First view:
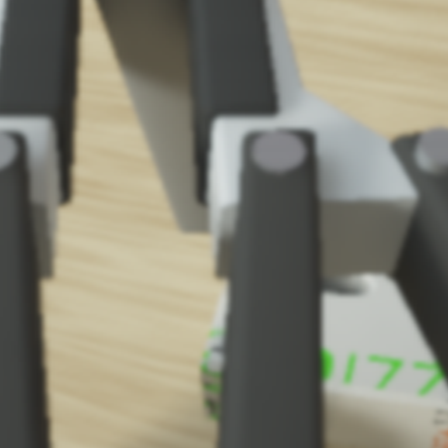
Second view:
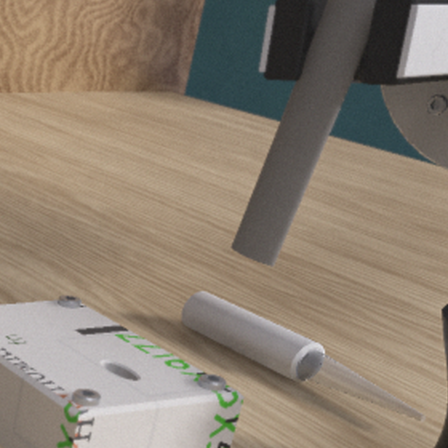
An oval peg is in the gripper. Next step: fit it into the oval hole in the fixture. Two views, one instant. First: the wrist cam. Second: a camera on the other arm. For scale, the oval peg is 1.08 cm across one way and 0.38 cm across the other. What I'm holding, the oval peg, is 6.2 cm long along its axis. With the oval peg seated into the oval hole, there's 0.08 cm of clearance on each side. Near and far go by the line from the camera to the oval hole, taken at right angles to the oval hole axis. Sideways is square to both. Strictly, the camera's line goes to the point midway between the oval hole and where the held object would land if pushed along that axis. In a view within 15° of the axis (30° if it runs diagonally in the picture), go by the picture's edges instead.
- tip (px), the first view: [213, 223]
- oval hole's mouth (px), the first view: [337, 281]
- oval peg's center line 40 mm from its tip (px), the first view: [148, 24]
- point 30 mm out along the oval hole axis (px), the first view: [345, 175]
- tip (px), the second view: [252, 256]
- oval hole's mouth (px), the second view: [120, 370]
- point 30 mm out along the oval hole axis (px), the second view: [145, 249]
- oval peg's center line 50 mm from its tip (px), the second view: [348, 20]
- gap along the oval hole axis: 32.7 mm
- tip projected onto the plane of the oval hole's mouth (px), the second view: [216, 391]
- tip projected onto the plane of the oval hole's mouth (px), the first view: [222, 335]
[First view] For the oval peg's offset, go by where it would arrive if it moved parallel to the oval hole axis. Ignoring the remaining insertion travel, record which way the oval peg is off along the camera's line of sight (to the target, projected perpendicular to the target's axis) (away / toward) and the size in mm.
Toward, 11.1 mm
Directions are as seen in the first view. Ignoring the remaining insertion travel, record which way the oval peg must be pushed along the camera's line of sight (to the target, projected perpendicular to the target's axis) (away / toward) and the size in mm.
Away, 11.1 mm
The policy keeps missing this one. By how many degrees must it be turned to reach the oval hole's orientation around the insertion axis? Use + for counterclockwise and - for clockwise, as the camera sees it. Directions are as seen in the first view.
-18°
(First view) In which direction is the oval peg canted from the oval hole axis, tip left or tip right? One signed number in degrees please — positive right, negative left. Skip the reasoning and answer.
8
